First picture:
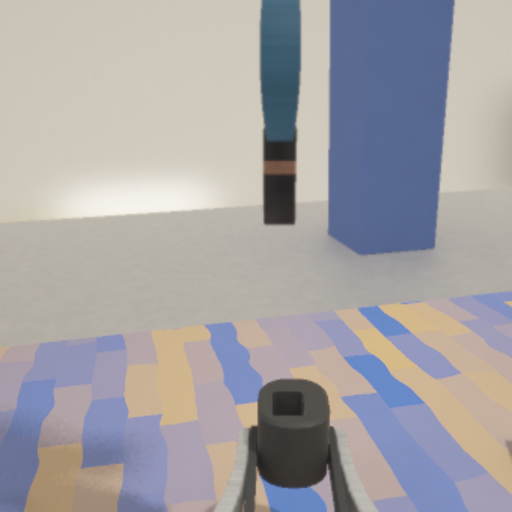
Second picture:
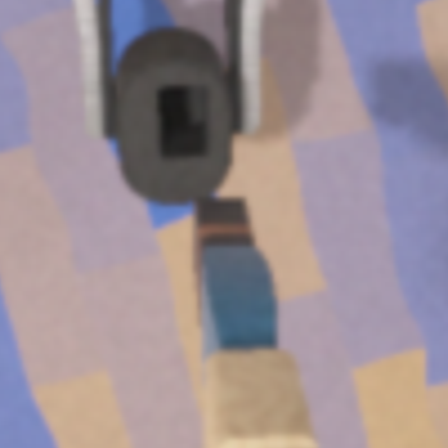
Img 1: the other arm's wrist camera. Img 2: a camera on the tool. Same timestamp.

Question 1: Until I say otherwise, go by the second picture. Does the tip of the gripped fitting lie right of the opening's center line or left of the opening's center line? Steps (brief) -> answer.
Leading end at (219, 234), opening at (183, 122)
Gap along the axis ≈ 49.7 mm
Pushed straight in, it lands at (200, 116)
Its miss has a component of 17.8 px right
Scale that way ≈ 6.01 px/mm
Offset = 17.8 / 6.01 = 3.0 mm
Answer: Right
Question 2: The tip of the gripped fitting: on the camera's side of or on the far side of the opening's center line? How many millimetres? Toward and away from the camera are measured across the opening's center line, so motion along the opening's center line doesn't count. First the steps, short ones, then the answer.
The second picture: leading end at (219, 234), opening at (183, 122)
The first picture: leading end at (279, 219), opening at (288, 403)
Let g be the gap along the axis, d the offset away from the second picture's camera, and s the offset to the right in the second picture
s ≈ 3.0 mm
In the second picture it looks 16.1 mm out along the axis: 0.34 g + 0.94 d - 0.01 s = 16.1
In the first picture it looks 42.6 mm out along the axis: 0.87 g + 0.49 d - 0.07 s = 42.6
Solving: g = 49.7 mm, d = -0.8 mm
Answer: 0.8 mm to the camera's side
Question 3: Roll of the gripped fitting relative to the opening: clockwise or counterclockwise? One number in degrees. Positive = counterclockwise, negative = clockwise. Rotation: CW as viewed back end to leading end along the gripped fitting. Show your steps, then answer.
Across its leading end, its midline runs from (194, 235) to (244, 234)
Matched to the opening, that would run from (194, 235) to (244, 233)
So it's rolled about 1° clockwise
Answer: -1
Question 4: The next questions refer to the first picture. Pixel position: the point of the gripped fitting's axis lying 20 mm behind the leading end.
(280, 129)
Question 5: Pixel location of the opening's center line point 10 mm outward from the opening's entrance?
(288, 369)
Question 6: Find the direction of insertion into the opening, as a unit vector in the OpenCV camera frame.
[-0.01, 0.93, 0.38]
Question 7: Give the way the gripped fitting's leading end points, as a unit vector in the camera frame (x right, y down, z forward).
[0.00, 0.92, 0.40]
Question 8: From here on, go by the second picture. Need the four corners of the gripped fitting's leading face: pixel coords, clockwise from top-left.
(194, 198), (244, 196), (243, 270), (194, 272)
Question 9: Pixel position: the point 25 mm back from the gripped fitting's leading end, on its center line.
(232, 310)
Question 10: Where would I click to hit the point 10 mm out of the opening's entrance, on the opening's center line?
(186, 142)
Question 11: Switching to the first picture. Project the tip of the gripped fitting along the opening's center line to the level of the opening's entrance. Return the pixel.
(277, 405)
